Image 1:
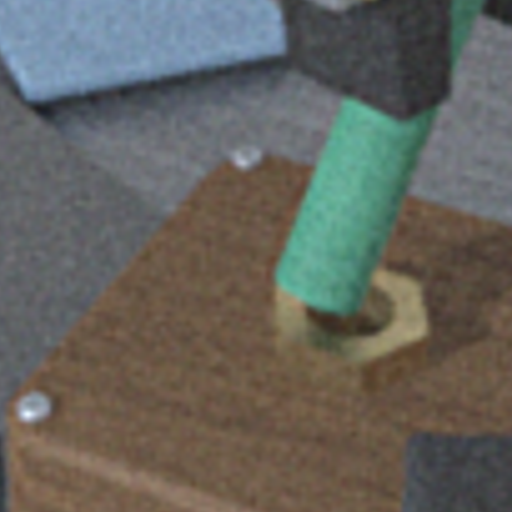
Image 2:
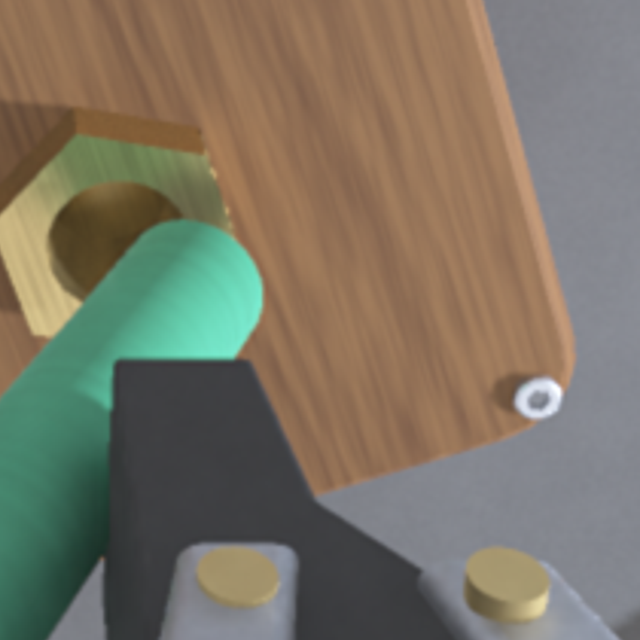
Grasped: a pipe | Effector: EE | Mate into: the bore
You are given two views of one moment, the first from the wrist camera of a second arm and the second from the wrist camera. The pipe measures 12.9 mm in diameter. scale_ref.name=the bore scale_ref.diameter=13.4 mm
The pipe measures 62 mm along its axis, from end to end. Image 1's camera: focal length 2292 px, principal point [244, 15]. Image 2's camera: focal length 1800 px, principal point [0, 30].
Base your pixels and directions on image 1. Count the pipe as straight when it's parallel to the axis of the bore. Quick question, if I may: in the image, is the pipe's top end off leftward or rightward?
It is off 17° rightward.
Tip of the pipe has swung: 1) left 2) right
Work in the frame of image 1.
1
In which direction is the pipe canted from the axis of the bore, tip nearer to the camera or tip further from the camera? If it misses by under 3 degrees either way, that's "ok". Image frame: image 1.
Nearer
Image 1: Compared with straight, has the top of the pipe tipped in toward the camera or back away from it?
It has tipped 18 degrees back away from the camera.
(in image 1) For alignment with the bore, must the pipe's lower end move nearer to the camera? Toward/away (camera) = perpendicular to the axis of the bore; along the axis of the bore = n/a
No
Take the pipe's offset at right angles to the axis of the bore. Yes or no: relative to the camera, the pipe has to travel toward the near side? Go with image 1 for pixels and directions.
No
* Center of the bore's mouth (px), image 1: [350, 309]
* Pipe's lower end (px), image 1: [318, 291]
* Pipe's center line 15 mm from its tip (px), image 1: [355, 196]
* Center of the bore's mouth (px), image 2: [118, 246]
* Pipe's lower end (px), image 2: [192, 286]
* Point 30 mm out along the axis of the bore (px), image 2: [146, 423]
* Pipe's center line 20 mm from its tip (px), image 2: [115, 388]
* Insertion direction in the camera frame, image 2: [-0.01, -0.34, 0.94]
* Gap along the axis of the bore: 6 mm
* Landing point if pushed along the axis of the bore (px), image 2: [185, 255]
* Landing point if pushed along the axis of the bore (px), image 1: [316, 325]
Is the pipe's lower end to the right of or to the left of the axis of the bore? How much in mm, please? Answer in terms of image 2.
6 mm right
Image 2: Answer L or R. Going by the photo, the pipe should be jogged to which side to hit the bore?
L
